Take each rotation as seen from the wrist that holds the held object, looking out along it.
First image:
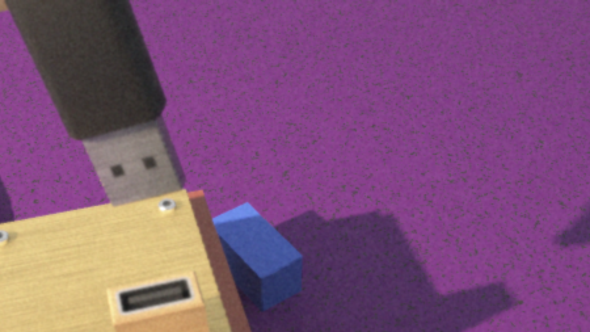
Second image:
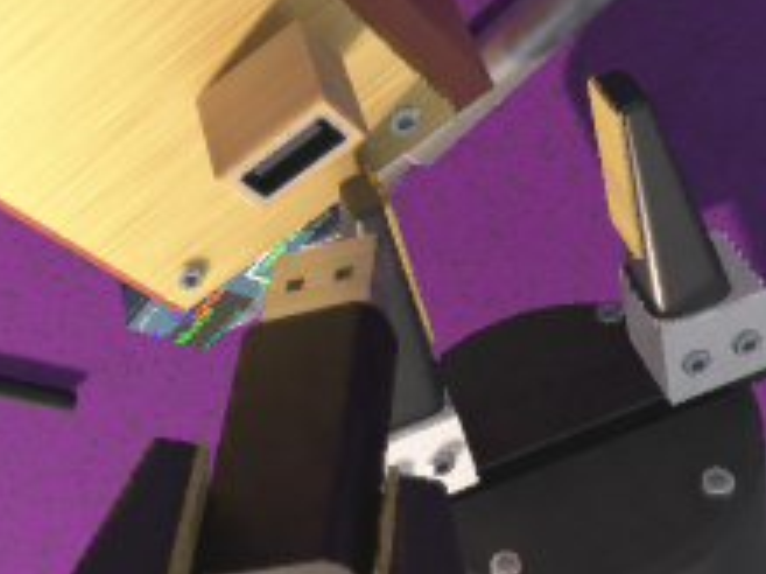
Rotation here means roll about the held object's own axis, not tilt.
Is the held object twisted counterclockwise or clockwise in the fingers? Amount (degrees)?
counterclockwise, 28 degrees
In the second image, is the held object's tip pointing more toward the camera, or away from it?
away
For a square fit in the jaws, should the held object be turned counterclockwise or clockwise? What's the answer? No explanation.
clockwise
